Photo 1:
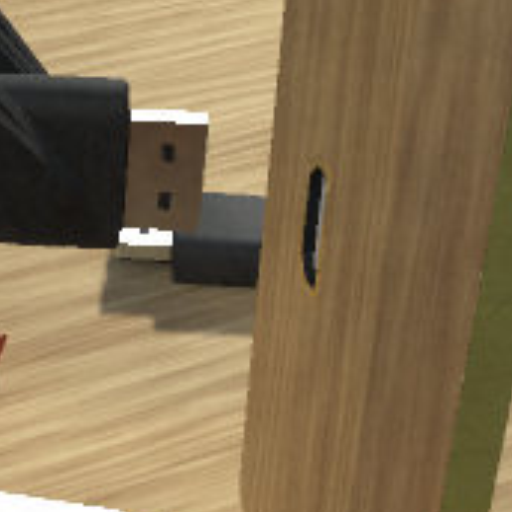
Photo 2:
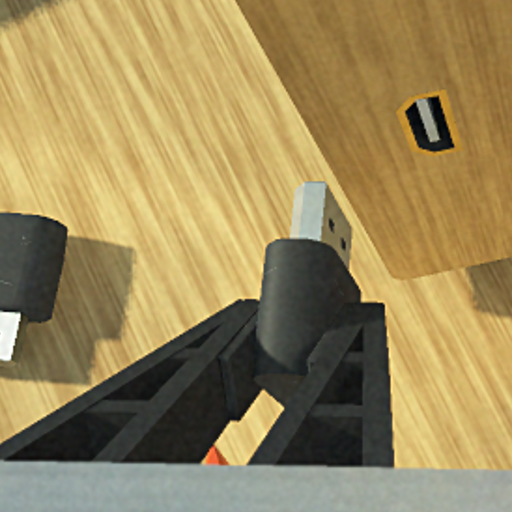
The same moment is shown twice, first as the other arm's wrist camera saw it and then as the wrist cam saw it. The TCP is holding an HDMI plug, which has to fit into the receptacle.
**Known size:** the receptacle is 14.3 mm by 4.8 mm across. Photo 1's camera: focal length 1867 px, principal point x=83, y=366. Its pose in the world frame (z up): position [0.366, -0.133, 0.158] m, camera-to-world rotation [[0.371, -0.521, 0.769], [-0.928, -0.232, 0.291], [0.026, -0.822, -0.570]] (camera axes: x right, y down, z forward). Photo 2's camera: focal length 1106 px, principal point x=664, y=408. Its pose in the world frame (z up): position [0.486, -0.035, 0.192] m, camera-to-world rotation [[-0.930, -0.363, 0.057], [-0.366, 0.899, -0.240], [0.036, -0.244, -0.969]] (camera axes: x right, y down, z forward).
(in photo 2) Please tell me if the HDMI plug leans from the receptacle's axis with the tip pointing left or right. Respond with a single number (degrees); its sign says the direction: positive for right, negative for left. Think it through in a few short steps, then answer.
Tip at x=323, y=204
20 mm back along its center line: x=308, y=348
If it were straight, that would be at x=350, y=345
The difference has a component of 41.9 px left
At about 8.13 px/mm, that's 41.9 / 8.13 = 5.2 mm
Its rear end leans asin(5.2 / 20) = 15° that way, so its tip points right
So: +15

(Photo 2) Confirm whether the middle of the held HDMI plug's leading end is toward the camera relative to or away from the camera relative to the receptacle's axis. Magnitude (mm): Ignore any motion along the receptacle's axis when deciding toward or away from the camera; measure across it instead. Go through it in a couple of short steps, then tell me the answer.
Photo 2: tip at x=323, y=204, receptacle at x=429, y=126
Photo 1: tip at x=203, y=169, receptacle at x=313, y=225
Let g be the gap along the axis, d the offset away from photo 2's camera, and s the offset to the right in photo 2
s ≈ -15.6 mm
In photo 2 it looks 7.4 mm out along the axis: 0.87 g + 0.49 d + 0.03 s = 7.4
In photo 1 it looks -7.6 mm across the axis (down is positive): 0.78 d + 0.62 s = -7.6
Solving: g = 7.5 mm, d = 2.7 mm
So: Away, 2.7 mm

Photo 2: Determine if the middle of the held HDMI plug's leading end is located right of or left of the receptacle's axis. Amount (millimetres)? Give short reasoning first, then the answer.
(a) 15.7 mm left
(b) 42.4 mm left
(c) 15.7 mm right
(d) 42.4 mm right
Tip at x=323, y=204, receptacle at x=429, y=126
Gap along the axis ≈ 7.5 mm
Pushed straight in, it lands at x=313, y=154
Its miss has a component of 119.6 px left
Scale that way ≈ 7.64 px/mm
Offset = 119.6 / 7.64 = 15.7 mm
So: a
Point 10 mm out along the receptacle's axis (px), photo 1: x=224, y=234
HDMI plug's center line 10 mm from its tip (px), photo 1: x=115, y=165
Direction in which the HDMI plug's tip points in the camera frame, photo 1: [1.00, 0.05, 0.01]
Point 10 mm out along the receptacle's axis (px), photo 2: x=444, y=193
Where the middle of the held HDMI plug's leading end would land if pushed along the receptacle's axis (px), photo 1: x=265, y=163

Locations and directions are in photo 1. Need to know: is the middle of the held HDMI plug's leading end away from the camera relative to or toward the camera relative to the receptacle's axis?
Away

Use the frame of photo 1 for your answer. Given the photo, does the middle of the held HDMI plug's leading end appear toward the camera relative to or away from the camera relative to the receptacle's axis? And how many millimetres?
Away, 14.1 mm
